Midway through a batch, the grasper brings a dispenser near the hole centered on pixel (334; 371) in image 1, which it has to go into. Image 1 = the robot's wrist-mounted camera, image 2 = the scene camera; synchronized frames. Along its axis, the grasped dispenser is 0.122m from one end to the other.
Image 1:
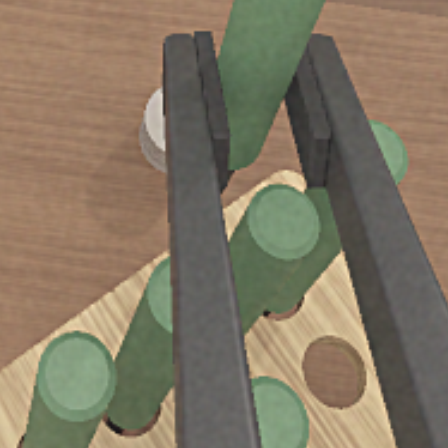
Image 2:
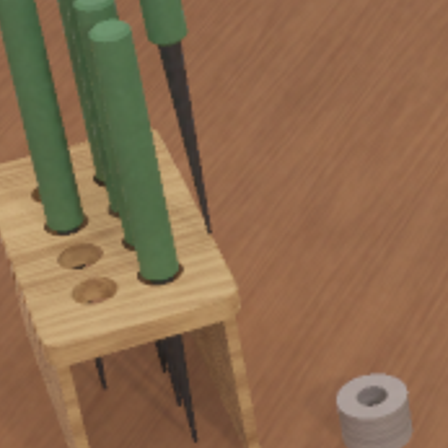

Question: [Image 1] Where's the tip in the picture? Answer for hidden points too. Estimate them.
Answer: (196, 231)

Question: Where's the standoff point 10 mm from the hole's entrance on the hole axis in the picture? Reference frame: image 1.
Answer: (348, 359)

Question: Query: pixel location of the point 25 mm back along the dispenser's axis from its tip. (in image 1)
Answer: (210, 193)

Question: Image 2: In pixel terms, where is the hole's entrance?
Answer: (94, 290)

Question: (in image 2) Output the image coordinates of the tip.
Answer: (209, 233)

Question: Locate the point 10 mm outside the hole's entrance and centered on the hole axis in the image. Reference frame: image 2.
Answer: (86, 257)

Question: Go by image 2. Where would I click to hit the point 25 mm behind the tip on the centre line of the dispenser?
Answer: (190, 144)

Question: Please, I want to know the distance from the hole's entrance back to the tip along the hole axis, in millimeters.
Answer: 3

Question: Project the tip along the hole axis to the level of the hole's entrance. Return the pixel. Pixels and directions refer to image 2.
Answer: (211, 241)

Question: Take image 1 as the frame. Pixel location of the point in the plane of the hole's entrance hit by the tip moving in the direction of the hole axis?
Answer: (194, 236)

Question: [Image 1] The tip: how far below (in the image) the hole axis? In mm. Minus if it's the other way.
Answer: -22

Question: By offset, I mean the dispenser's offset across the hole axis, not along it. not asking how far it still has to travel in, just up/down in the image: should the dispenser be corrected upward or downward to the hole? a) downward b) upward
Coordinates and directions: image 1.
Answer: a

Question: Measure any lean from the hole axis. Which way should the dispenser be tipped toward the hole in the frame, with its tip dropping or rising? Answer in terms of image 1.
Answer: dropping

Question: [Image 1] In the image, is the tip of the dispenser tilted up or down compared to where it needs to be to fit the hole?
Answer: up

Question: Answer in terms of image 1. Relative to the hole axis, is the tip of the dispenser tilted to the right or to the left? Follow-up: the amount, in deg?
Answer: 4° right

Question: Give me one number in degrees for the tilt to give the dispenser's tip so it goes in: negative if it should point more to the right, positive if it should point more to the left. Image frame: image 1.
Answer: +4°

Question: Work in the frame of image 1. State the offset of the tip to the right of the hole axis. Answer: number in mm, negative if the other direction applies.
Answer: -23

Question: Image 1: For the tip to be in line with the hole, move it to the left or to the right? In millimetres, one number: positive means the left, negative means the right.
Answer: -23
